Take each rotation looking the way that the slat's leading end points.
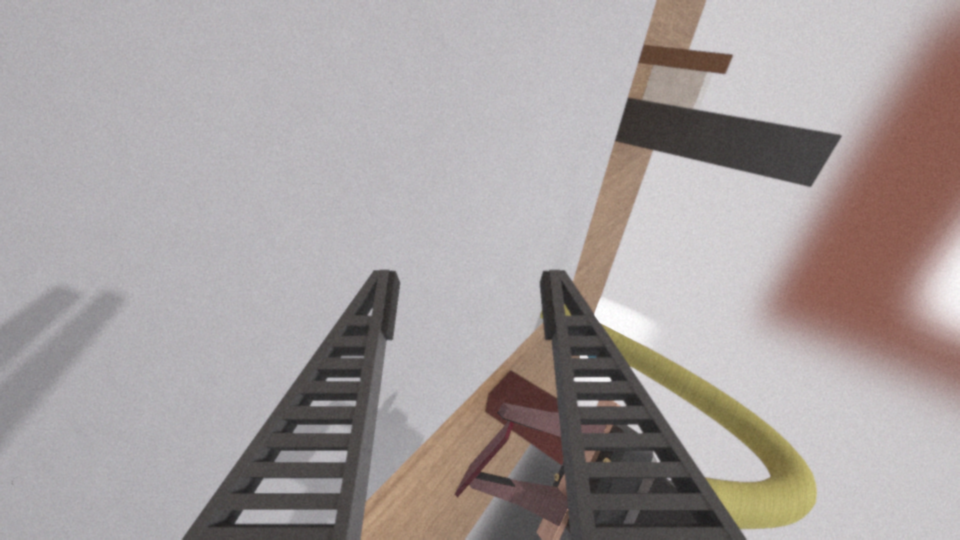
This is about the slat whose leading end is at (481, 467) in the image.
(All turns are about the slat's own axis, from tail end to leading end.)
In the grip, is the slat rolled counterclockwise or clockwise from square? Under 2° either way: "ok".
Counterclockwise
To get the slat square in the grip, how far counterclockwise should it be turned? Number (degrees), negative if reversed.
-15
